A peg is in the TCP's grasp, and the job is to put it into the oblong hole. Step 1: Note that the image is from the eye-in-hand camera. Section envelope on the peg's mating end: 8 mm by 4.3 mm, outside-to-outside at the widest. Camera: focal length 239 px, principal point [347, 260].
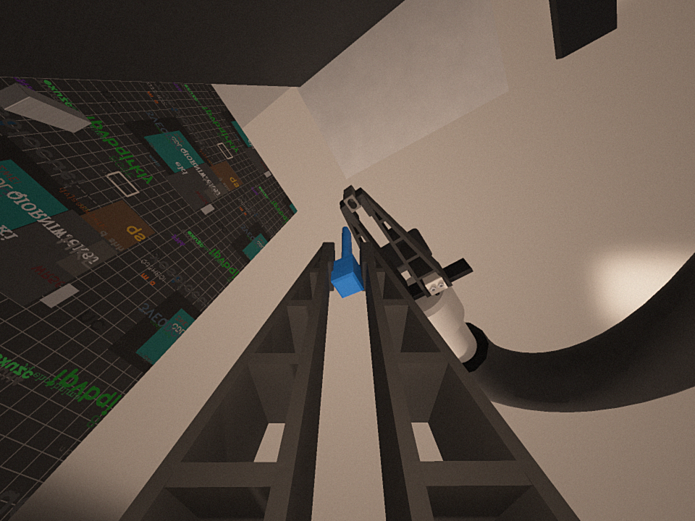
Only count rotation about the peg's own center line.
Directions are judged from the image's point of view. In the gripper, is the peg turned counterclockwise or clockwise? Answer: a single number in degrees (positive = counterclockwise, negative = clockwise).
27

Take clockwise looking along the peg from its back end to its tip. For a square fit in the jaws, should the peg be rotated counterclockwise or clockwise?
Clockwise

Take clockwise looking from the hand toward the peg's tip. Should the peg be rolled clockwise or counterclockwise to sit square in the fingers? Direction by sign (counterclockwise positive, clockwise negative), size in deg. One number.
-27

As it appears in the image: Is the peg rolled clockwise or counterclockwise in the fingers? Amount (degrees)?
Counterclockwise, 27°

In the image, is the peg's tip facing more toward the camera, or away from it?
Away
